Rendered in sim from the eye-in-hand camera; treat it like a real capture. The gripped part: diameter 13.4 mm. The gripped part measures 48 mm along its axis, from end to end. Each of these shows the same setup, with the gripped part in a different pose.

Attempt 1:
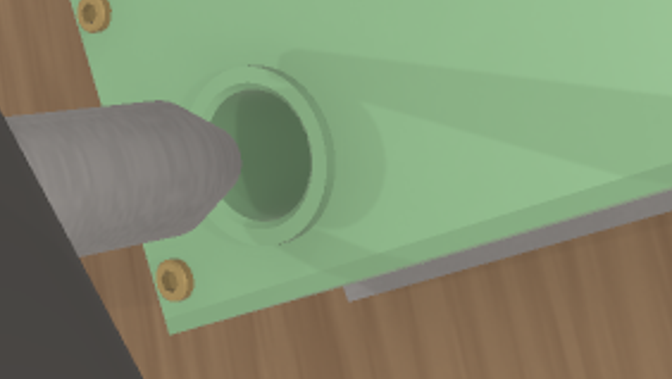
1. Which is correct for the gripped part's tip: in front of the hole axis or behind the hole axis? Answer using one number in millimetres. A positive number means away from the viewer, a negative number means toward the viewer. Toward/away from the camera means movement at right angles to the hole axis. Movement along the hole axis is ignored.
-0.1
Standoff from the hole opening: 6.0 mm

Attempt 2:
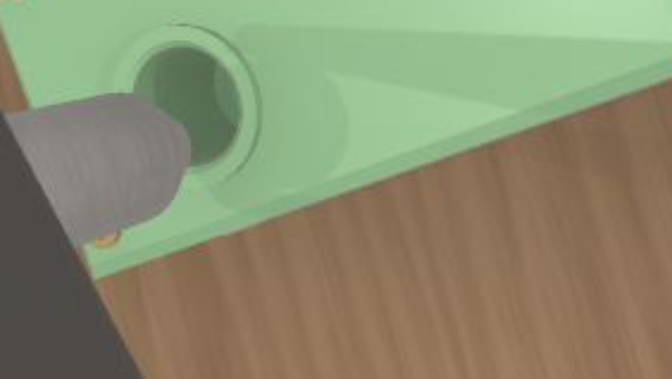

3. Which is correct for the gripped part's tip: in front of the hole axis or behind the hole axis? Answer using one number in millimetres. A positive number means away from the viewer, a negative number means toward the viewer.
-2.3
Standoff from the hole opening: 10.3 mm

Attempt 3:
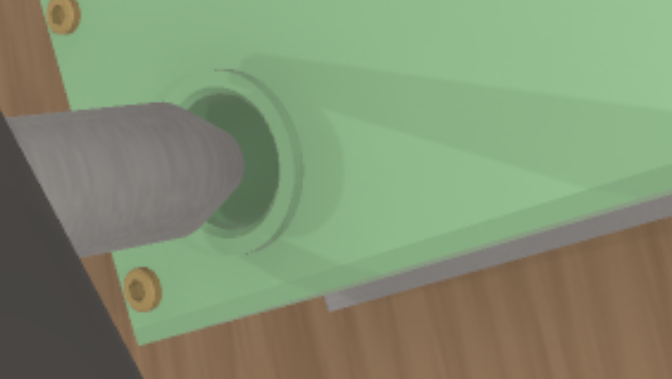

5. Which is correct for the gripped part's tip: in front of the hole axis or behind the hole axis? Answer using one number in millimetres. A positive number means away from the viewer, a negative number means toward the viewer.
0.0
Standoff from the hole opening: 0.1 mm

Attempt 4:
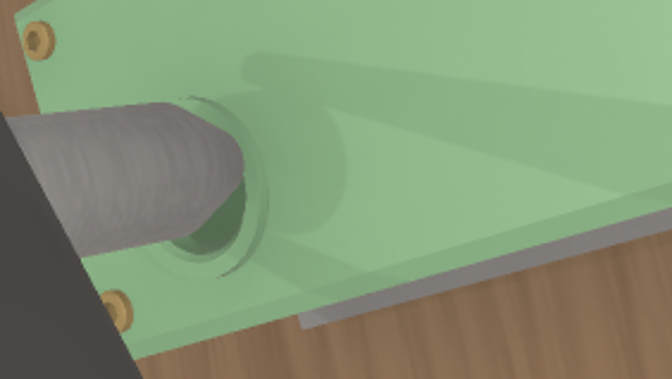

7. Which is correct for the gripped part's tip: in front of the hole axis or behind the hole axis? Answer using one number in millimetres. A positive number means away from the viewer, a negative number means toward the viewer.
-4.9
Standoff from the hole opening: 0.2 mm

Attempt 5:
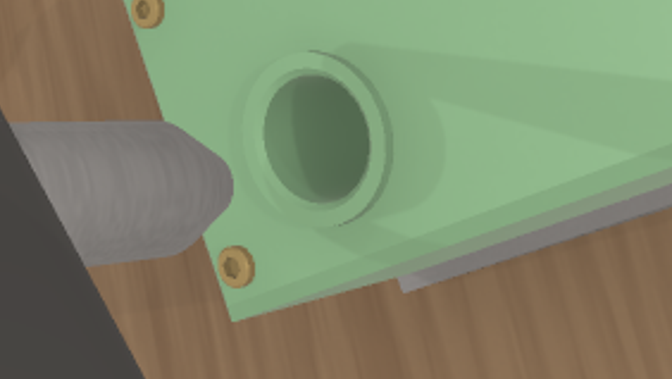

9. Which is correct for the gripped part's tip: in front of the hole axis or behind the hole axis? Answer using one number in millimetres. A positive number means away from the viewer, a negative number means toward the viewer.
3.7
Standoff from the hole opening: 13.6 mm

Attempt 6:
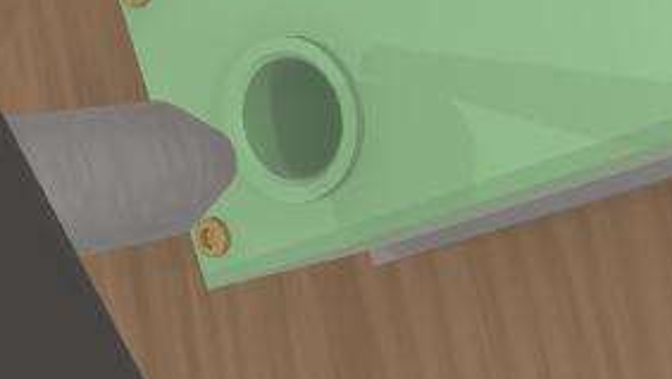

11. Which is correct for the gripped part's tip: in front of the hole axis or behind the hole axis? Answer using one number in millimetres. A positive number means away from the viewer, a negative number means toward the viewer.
-2.9
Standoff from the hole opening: 17.2 mm

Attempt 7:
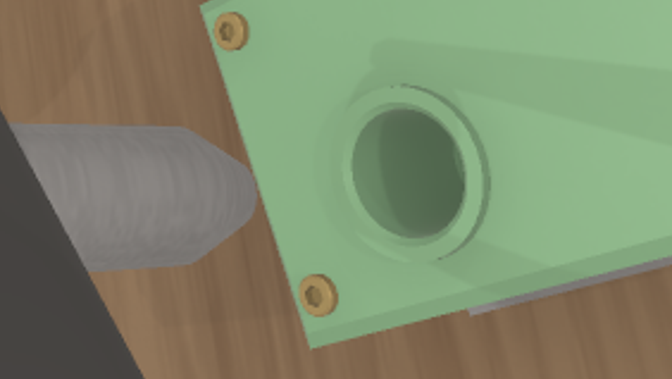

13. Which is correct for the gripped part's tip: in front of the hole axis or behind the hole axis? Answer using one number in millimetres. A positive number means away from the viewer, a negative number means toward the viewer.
6.3
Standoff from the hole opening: 20.9 mm

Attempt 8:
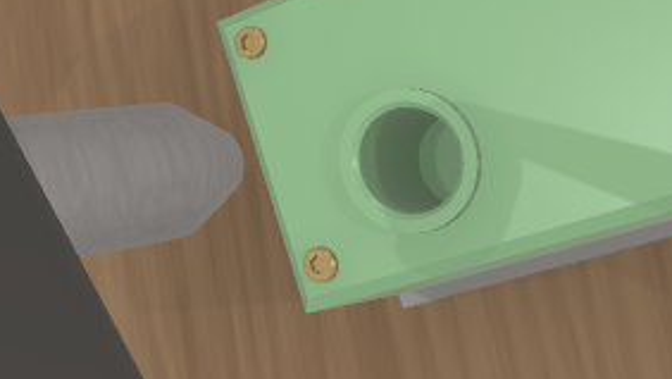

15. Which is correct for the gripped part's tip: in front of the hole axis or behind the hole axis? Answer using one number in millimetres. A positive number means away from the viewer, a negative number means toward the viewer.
-0.1
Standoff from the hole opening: 49.9 mm
